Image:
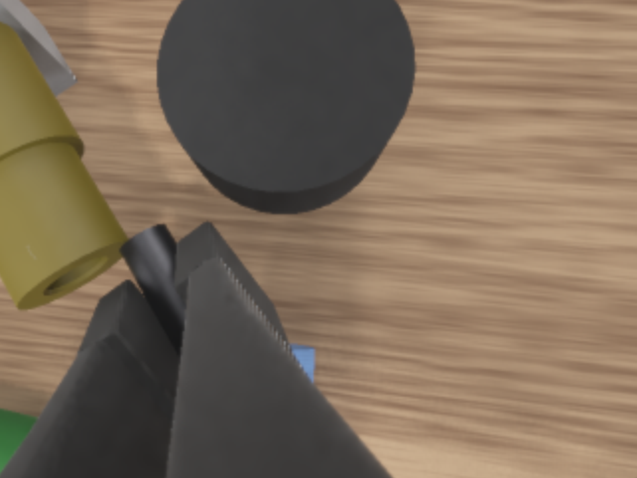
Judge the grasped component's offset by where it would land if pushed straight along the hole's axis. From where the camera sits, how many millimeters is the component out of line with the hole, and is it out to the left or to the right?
14 mm, to the right
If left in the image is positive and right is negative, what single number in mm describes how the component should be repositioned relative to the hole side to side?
+14 mm
